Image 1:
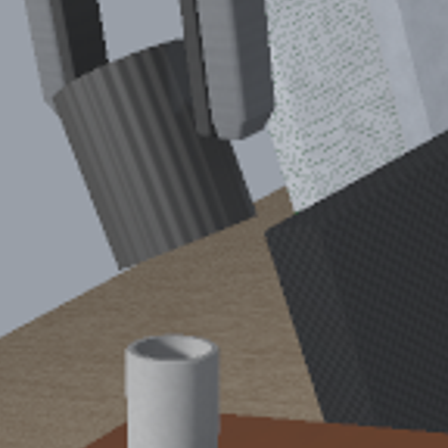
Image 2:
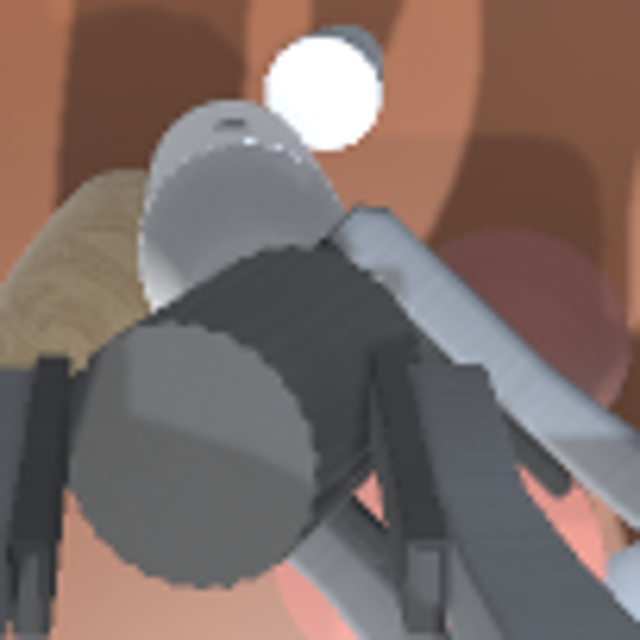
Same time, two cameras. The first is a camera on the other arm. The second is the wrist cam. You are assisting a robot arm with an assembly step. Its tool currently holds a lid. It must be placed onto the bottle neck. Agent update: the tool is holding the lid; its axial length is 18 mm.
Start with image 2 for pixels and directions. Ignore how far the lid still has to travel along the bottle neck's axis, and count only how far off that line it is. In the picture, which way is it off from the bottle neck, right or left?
right
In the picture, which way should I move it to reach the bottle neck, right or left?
left
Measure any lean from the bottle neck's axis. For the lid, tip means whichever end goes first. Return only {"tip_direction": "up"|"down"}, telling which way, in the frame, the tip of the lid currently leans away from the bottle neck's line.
{"tip_direction": "up"}
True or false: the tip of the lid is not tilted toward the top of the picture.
False
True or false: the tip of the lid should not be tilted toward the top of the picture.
True
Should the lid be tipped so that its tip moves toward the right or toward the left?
Its tip should move toward the left.
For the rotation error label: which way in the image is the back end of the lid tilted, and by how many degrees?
Left, 23.0°
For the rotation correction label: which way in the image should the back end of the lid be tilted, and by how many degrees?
Right, 23.0°
